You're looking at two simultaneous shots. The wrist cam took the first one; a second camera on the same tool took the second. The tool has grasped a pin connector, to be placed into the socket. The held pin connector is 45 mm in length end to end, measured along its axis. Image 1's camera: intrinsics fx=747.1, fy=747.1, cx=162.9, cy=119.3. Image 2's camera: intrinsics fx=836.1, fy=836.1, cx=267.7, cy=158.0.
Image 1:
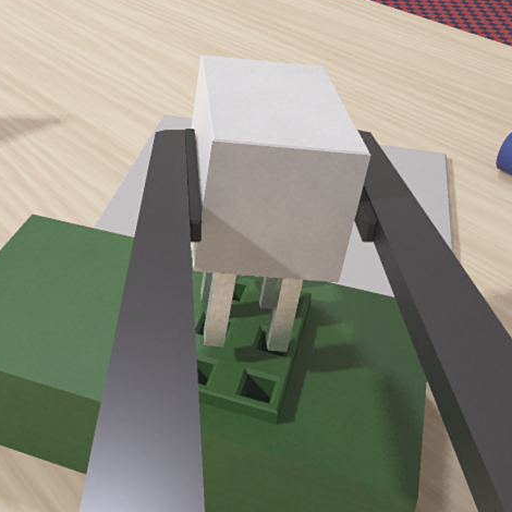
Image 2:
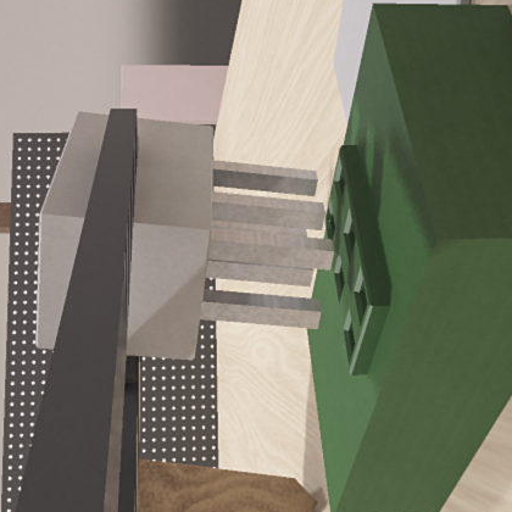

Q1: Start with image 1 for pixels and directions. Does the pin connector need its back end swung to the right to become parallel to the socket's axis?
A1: No
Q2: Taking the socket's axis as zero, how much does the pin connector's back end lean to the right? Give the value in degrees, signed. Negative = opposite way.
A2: +5
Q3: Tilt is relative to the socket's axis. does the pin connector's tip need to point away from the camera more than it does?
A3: yes
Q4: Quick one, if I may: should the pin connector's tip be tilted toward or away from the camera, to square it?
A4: Away
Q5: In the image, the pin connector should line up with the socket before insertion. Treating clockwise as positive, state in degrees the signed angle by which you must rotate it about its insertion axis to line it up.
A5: +20°
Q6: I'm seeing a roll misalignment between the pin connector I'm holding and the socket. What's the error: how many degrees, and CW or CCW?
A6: 20° CCW
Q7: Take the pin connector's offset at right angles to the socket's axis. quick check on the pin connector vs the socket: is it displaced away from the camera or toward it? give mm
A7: away from the camera, 4.9 mm
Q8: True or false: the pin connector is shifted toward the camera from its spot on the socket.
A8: False
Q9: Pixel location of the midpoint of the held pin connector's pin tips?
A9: (238, 300)
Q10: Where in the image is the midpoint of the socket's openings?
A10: (243, 332)
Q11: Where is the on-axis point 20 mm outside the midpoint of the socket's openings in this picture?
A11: (249, 253)
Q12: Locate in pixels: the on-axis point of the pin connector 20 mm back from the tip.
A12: (253, 218)
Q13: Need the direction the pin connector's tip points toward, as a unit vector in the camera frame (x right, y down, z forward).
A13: [-0.10, 0.90, 0.43]
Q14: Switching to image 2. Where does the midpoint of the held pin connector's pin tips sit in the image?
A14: (316, 245)
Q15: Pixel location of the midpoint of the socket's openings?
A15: (344, 257)
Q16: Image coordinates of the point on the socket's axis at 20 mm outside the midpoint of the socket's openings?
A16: (228, 260)
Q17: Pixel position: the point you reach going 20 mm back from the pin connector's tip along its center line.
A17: (205, 234)
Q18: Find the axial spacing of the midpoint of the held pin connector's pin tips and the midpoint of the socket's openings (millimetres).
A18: 3.9
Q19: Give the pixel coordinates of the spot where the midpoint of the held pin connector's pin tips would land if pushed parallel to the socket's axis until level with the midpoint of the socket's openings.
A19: (338, 244)
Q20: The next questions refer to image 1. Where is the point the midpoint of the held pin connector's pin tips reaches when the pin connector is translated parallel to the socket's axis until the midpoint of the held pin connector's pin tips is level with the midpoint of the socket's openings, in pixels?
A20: (238, 315)
